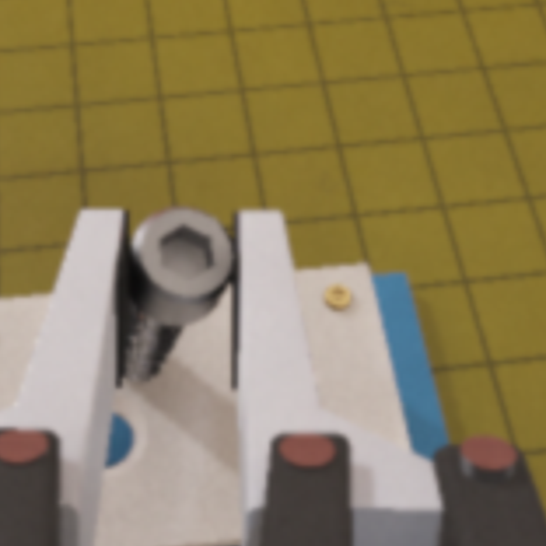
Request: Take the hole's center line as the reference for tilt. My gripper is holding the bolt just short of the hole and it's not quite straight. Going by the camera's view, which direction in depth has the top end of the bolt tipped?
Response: Toward the camera

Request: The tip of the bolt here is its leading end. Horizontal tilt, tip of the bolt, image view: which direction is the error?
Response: Left

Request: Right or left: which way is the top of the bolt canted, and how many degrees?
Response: Right, 10.1 degrees

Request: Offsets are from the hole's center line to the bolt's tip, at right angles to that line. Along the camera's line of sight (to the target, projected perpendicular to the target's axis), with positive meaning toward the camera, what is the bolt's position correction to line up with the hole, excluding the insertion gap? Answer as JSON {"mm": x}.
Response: {"mm": 10.5}

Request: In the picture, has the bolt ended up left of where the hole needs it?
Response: No

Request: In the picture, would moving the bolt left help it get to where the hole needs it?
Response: Yes

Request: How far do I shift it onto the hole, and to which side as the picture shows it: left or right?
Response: 5.9 mm to the left
